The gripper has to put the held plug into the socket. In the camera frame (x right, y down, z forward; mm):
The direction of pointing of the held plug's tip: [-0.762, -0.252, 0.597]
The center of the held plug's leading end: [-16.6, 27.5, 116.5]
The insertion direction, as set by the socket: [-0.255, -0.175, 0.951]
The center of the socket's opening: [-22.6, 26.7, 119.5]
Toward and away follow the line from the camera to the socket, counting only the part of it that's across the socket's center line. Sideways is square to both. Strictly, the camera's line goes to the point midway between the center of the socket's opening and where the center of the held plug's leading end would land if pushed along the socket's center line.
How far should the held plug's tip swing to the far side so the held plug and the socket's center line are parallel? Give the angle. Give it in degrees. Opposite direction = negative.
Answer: 17

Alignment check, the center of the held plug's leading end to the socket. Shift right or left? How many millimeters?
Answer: 5 mm left

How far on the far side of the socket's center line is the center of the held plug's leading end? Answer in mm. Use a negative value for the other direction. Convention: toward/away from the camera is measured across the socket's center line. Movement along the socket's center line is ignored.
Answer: 1

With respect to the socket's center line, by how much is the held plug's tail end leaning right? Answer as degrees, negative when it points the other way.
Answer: 33
